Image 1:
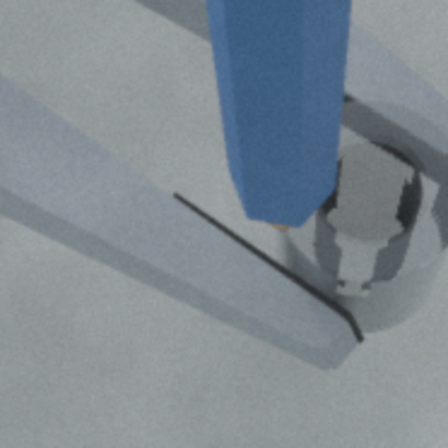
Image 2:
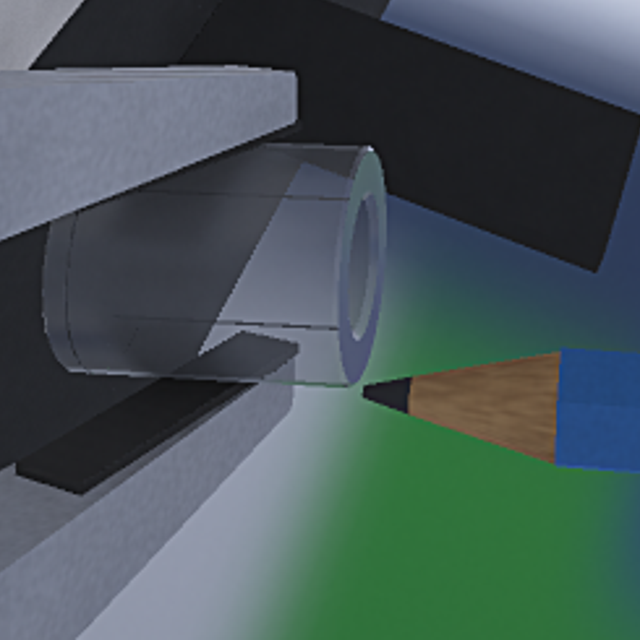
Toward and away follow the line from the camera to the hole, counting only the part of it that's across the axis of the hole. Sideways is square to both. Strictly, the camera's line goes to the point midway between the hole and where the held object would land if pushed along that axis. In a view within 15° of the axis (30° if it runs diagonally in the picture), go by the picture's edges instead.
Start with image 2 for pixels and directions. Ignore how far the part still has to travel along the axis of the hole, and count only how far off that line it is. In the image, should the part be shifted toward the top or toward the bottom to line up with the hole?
Toward the top
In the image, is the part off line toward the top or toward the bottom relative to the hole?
Toward the bottom
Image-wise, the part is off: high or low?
Low
